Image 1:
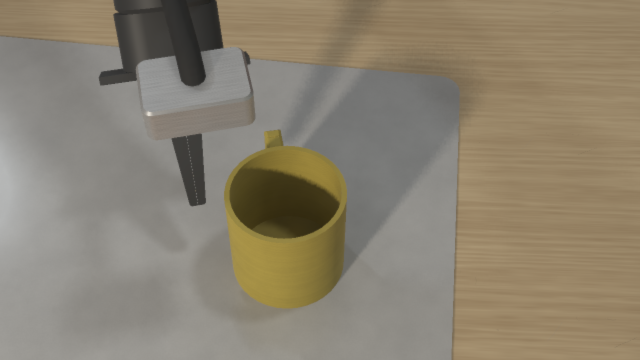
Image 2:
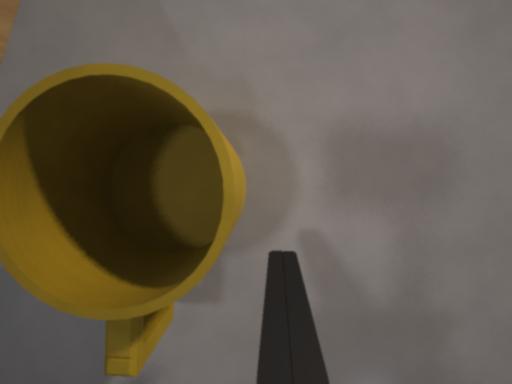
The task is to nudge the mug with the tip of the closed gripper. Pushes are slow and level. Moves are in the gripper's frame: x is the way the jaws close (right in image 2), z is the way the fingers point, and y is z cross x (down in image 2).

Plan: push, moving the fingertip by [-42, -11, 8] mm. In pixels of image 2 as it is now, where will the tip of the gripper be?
[183, 220]

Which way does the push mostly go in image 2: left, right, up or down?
left

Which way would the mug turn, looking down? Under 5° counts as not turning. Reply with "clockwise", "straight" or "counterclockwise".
straight
